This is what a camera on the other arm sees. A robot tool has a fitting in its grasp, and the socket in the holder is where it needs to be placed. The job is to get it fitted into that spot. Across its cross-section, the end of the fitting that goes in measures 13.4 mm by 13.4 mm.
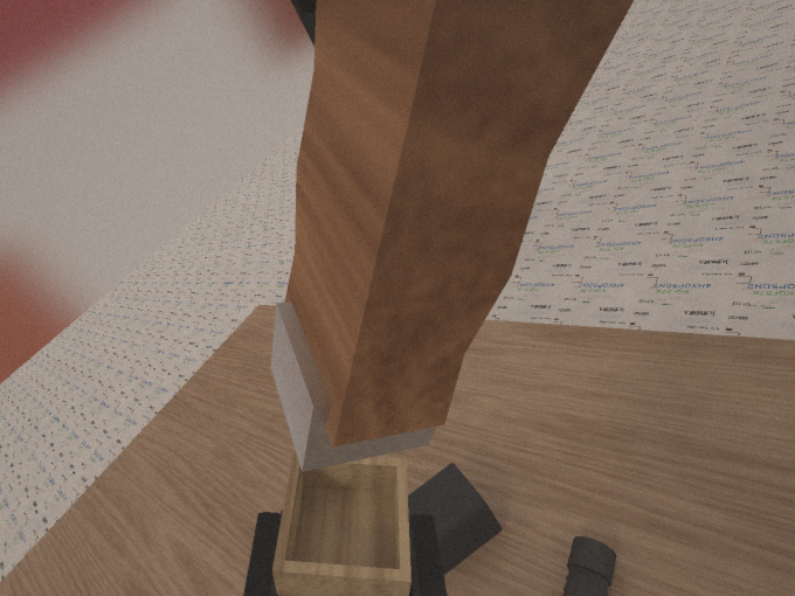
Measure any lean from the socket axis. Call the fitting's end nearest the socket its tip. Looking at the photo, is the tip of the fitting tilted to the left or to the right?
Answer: To the left.

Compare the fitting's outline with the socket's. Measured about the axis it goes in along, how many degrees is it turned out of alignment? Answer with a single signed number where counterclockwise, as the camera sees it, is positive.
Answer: +23 degrees

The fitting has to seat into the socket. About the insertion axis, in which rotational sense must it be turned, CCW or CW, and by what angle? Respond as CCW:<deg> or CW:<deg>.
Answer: CW:23
